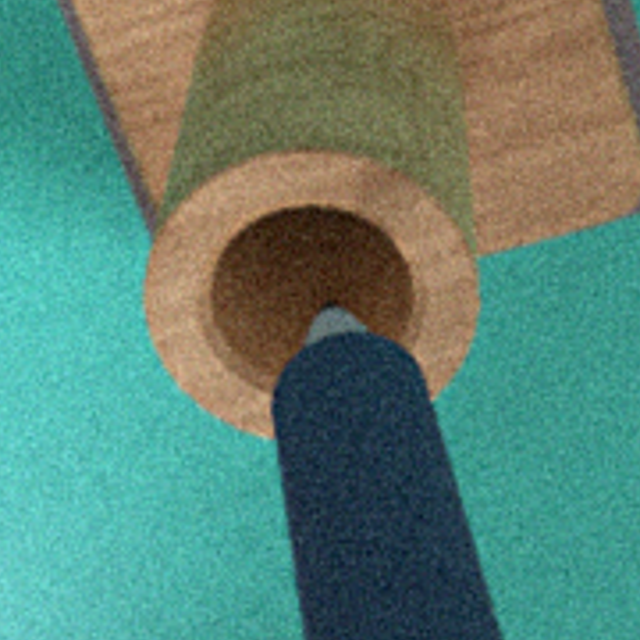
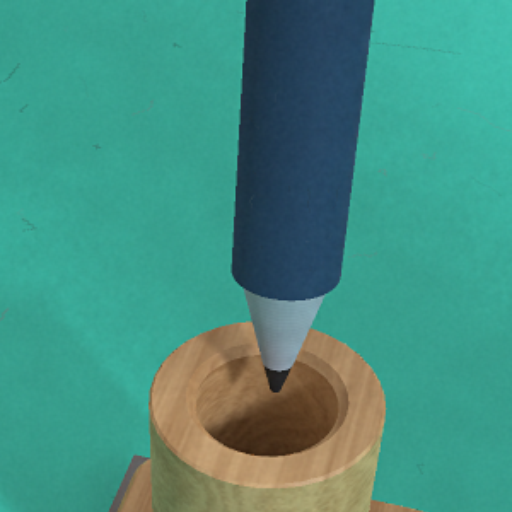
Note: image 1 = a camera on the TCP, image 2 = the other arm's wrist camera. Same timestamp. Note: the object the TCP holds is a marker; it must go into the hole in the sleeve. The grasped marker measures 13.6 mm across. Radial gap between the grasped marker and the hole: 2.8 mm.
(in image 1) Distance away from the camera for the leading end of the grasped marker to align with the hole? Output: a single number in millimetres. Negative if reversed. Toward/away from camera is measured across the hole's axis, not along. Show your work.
Image 1: leading end at (328, 306), hole at (311, 302)
Image 2: leading end at (275, 389), hole at (267, 397)
Let g be the gap along the axis, d the offset away from image 1's camera, and s the offset to the right in image 1
s ≈ 1.6 mm
In image 1 it looks 0.3 mm out along the axis: 0.5 g + 0.86 d - 0.01 s = 0.3
In image 2 it looks 1.1 mm out along the axis: 0.71 g - 0.38 d + 0.59 s = 1.1
Solving: g = 0.3 mm, d = 0.2 mm
=> -0.2
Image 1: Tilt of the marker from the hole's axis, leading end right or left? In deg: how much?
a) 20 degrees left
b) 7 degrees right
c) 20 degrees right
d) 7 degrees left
d
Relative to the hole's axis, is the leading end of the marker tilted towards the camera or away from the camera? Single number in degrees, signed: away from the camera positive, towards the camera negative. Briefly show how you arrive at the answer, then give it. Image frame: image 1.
If it were straight, the marker would be seen about 30° from end-on
It's seen about 27° from end-on
Its back end leans 30 - 27 = 3° towards the camera, so its leading end points away from the camera
=> 3
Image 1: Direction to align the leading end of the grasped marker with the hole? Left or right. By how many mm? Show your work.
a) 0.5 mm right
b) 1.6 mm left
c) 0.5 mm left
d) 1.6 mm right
Leading end at (328, 306), hole at (311, 302)
Gap along the axis ≈ 0.2 mm
Pushed straight in, it lands at (328, 305)
Its miss has a component of 17.4 px right
Scale that way ≈ 10.64 px/mm
Offset = 17.4 / 10.64 = 1.6 mm
=> b
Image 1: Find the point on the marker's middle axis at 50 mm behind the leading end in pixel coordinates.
(400, 629)
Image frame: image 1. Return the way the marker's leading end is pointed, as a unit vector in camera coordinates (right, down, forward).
[-0.15, -0.30, 0.94]
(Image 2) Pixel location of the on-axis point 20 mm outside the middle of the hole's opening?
(275, 279)
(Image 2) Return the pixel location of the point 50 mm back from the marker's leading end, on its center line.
(309, 11)
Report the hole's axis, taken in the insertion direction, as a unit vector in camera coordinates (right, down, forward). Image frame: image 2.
[0.00, 0.67, 0.74]
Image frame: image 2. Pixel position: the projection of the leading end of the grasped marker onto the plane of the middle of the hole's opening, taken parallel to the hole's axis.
(275, 391)
